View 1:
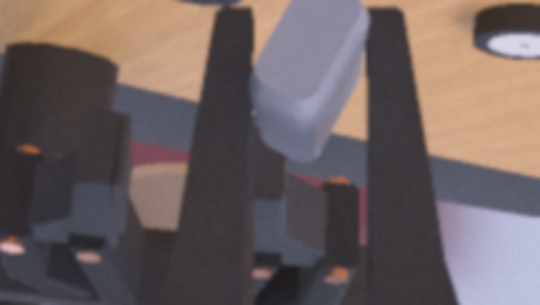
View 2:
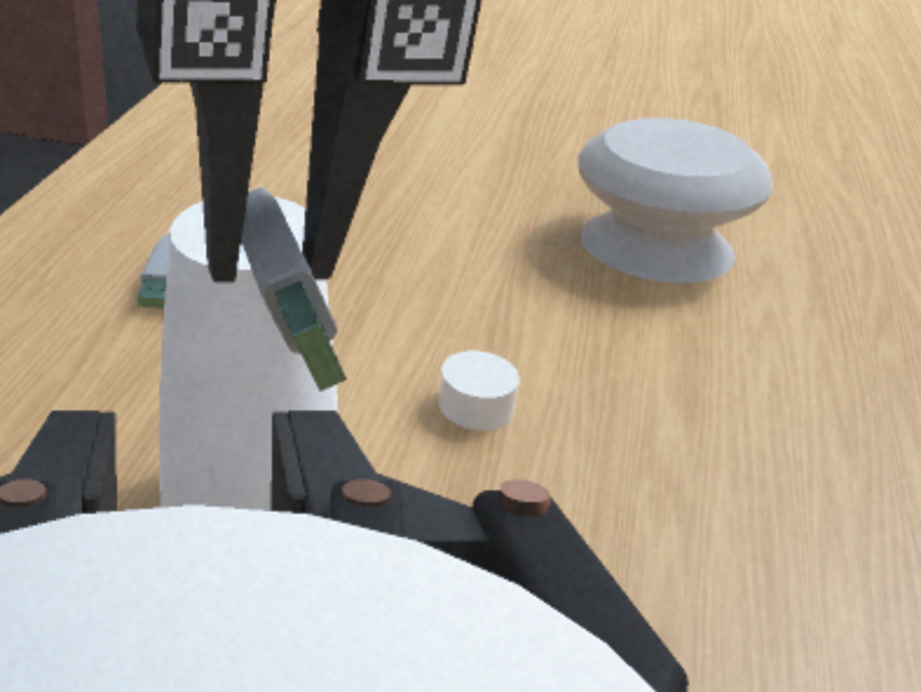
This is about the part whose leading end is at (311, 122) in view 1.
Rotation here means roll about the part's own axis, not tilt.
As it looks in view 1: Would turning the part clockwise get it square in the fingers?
No
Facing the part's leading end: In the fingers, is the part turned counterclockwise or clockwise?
Counterclockwise
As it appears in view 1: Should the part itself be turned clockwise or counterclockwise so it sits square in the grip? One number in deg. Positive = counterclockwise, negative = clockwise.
28
